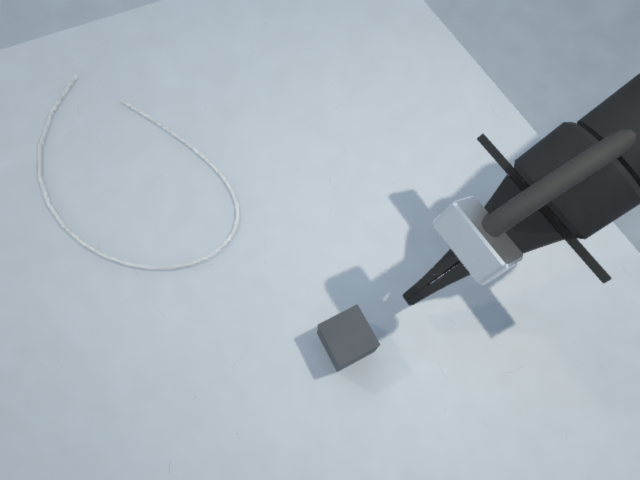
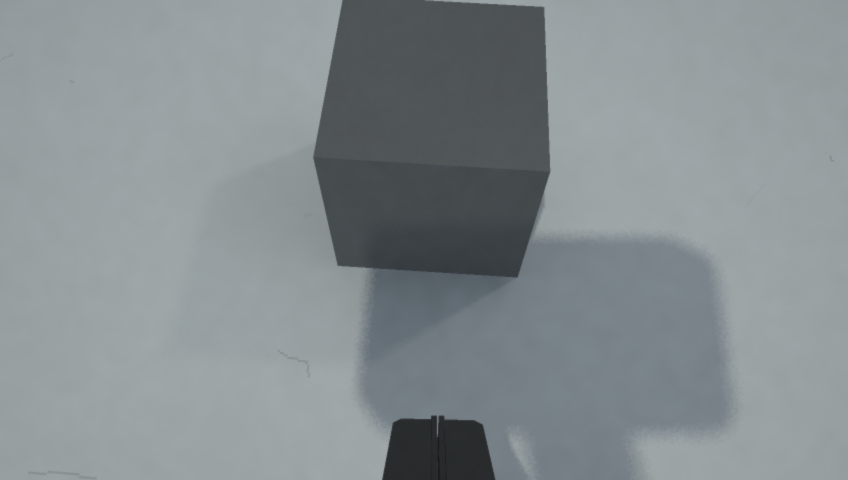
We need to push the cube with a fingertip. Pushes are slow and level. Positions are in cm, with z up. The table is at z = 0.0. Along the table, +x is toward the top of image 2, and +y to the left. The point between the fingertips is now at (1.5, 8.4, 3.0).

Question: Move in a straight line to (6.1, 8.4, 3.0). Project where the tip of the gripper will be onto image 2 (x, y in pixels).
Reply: (434, 154)

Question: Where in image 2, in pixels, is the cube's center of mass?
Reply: (434, 143)

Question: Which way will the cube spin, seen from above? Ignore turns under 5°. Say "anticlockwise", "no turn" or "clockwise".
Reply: no turn

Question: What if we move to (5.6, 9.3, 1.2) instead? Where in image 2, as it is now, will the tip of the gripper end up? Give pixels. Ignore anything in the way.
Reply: (381, 232)

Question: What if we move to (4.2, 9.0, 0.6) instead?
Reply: (397, 315)
